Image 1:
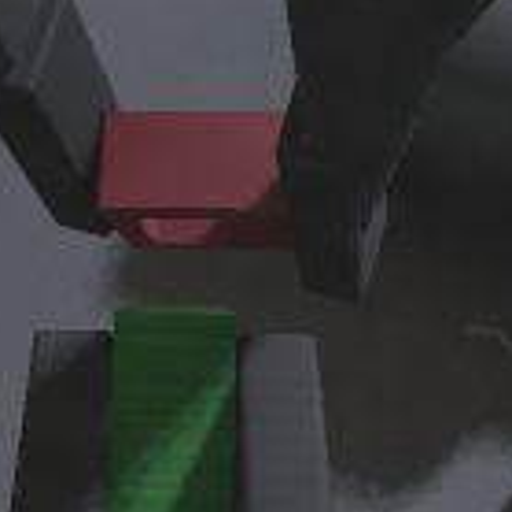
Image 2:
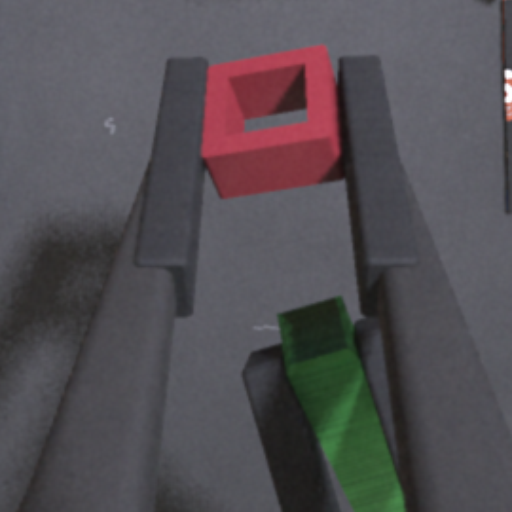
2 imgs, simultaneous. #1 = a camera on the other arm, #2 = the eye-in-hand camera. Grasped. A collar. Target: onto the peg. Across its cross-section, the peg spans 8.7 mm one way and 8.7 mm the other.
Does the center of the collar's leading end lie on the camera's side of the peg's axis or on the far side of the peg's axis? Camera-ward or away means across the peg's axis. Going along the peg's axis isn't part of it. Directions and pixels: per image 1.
Far side
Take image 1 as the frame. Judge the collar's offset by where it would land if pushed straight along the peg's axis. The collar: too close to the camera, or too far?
Too far
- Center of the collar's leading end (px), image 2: [281, 142]
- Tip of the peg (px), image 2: [313, 330]
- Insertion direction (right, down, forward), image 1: [-0.03, 0.97, -0.23]
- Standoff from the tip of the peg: 1.1 cm
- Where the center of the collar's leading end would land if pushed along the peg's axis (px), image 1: [204, 362]
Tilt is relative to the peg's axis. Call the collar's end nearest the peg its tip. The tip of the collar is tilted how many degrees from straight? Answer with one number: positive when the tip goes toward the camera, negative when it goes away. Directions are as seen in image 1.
-3°
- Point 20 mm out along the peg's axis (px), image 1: [182, 54]
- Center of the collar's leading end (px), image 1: [207, 232]
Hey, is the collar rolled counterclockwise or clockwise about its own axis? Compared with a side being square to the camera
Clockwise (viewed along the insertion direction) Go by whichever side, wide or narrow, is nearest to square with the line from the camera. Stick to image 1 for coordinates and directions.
Clockwise
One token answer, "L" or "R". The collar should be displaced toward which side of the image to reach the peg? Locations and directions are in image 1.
L
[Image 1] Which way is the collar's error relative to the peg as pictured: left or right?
Right
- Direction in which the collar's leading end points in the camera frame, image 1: [-0.05, 0.98, -0.19]
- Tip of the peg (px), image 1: [176, 315]
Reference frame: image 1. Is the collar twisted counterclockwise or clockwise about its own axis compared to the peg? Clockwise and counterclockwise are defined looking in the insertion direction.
Clockwise
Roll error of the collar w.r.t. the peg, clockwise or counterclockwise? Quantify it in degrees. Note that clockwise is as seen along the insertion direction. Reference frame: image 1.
Clockwise, 9 degrees
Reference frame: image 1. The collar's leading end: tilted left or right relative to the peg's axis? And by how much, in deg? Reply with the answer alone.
Left, 1 degree
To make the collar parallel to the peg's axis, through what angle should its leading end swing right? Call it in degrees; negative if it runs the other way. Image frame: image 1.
1
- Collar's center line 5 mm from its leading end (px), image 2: [272, 117]
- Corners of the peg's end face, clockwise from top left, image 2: [281, 314], [335, 298], [348, 348], [290, 365]
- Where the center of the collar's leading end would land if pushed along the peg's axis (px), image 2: [303, 197]
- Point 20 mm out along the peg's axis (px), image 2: [268, 227]
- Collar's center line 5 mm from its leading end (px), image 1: [209, 176]
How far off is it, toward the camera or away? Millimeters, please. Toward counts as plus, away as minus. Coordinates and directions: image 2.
-21 mm
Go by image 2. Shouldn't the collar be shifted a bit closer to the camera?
Yes
